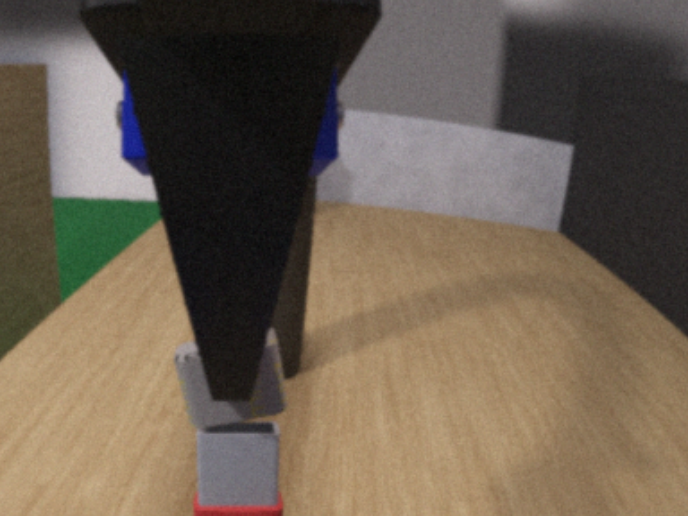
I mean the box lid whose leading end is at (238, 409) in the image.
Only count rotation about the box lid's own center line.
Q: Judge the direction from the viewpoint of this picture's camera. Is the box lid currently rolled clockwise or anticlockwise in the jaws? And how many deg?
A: clockwise, 1°
